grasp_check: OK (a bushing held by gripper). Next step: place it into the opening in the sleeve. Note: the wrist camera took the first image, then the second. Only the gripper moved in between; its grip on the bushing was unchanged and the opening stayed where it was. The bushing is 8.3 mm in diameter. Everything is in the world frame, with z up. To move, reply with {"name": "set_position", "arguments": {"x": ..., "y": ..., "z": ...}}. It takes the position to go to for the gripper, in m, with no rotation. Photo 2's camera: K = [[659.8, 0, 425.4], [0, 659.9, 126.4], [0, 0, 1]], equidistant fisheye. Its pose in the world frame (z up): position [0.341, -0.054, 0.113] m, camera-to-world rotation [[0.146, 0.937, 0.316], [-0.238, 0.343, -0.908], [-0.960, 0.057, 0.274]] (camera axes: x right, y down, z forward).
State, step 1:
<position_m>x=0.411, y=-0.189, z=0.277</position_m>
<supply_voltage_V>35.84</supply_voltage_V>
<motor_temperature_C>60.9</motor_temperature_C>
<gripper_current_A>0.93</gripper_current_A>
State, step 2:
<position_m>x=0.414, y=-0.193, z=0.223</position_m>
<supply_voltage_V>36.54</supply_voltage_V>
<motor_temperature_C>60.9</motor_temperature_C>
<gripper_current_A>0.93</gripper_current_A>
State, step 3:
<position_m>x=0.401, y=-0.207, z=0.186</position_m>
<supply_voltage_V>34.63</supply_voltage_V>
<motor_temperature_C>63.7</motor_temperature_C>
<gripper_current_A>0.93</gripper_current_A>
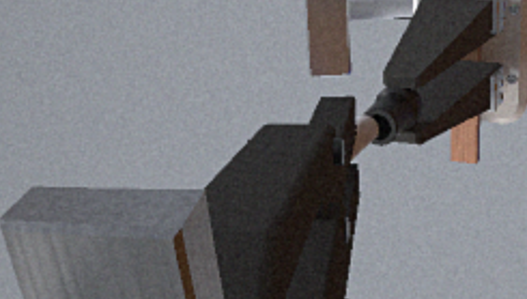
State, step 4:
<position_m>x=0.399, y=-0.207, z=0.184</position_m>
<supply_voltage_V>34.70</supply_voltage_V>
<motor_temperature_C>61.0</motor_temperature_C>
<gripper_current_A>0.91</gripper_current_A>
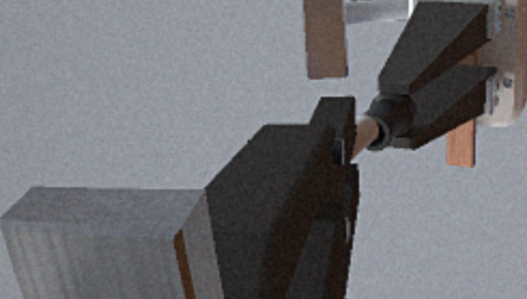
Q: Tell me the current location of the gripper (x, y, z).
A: x=0.399, y=-0.207, z=0.184
